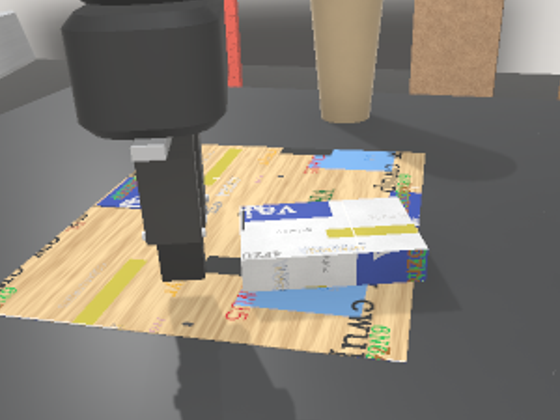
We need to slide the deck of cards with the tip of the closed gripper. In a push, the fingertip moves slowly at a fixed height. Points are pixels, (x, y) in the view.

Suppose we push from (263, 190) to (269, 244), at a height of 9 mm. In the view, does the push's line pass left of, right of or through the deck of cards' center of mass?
Left of it

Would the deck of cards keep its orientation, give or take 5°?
No.
